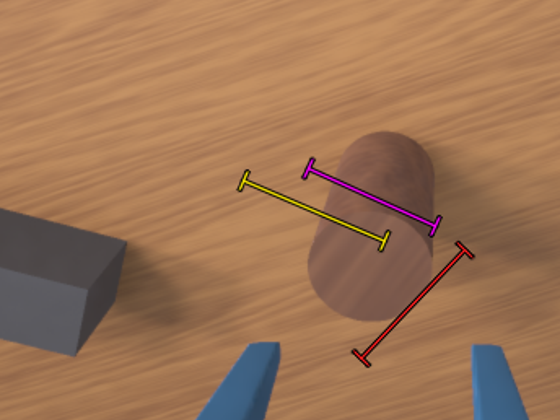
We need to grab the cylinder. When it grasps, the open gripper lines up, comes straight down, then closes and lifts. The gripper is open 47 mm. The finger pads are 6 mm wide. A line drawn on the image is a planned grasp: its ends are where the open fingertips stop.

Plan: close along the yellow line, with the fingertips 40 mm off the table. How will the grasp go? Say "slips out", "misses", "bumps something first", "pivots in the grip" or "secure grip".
bumps something first
